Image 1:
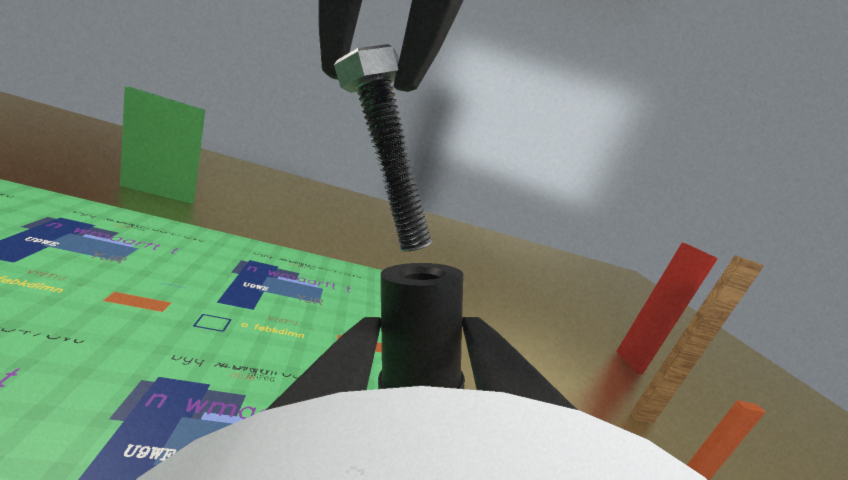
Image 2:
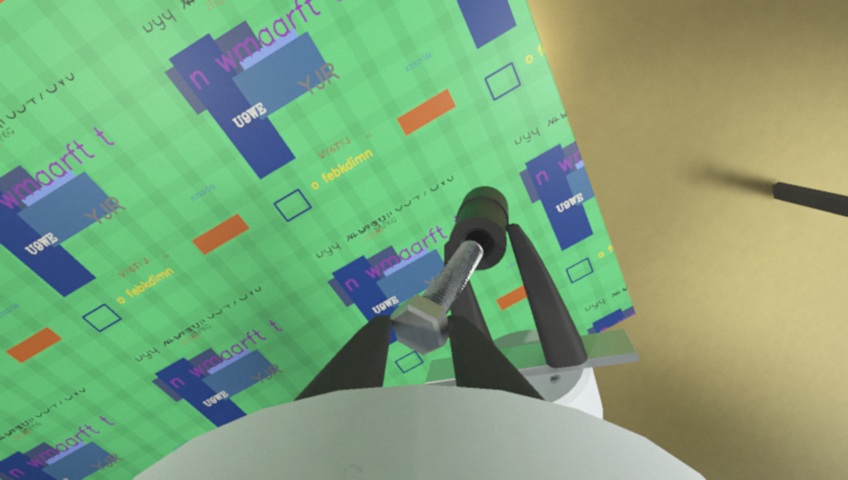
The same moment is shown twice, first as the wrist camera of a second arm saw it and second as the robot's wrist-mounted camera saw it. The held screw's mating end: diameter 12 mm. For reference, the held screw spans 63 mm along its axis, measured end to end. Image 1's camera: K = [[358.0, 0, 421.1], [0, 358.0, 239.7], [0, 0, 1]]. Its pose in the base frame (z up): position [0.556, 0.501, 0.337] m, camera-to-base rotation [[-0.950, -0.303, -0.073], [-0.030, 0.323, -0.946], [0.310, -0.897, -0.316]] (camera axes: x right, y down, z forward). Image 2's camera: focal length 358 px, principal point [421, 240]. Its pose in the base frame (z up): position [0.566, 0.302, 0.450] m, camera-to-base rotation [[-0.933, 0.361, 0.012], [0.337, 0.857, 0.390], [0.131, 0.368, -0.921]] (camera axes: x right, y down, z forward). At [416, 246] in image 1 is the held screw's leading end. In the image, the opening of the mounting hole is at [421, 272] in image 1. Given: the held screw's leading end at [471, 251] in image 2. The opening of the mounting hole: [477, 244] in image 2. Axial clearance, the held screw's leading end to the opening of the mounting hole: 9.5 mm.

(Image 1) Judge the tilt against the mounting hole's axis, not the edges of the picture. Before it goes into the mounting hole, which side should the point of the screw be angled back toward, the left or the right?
It should be angled back toward the left.

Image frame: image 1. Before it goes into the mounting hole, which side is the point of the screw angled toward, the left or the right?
It's angled toward the right.

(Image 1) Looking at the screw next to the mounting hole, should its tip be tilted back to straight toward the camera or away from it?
Its tip should be tilted back toward the camera.

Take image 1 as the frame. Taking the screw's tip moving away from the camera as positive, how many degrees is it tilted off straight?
2°

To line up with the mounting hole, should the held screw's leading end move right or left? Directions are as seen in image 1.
Right

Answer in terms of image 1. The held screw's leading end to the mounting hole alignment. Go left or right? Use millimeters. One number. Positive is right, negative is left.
+2.0
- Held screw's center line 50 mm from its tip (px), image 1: [377, 100]
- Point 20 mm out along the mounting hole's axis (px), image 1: [422, 216]
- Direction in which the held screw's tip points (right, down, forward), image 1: [0.24, 0.95, 0.21]
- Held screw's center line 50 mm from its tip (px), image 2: [430, 310]
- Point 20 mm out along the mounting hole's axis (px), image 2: [474, 259]
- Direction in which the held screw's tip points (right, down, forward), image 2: [0.42, -0.42, 0.80]
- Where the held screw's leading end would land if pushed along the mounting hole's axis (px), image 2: [473, 244]
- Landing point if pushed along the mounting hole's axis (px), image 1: [416, 272]
